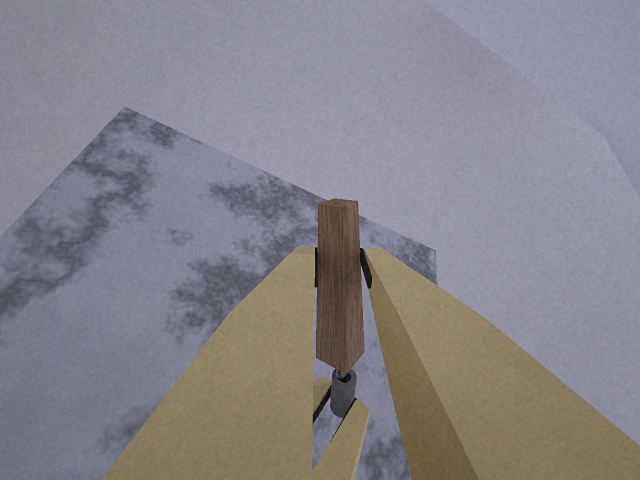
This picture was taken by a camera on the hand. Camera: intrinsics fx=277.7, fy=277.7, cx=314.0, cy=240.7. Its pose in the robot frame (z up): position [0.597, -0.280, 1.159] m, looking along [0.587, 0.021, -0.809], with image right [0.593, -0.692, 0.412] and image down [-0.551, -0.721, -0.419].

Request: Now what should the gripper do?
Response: Tilt the held handle's rear end 4 degrees right and 6 degrees towards the camera, pivoting on its leading end. Shift the held handle 0.0021 m right and 0.0005 m towards the camera. Then guide it straight in.

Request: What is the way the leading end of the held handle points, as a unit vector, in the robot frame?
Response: [-0.29, -0.70, -0.66]

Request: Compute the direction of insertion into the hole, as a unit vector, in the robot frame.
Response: [-0.24, -0.63, -0.74]

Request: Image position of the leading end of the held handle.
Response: (340, 374)

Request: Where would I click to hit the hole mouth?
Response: (344, 376)

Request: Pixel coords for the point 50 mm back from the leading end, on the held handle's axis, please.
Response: (339, 297)

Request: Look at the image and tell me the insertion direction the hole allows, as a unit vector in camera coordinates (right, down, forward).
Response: [-0.01, 0.89, 0.45]

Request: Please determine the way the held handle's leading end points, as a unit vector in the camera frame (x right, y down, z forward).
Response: [0.04, 0.94, 0.35]

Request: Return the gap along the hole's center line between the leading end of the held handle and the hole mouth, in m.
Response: 0.0005 m

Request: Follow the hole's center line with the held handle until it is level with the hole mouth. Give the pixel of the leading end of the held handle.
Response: (340, 375)

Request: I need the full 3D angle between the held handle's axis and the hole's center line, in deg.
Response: 7 degrees
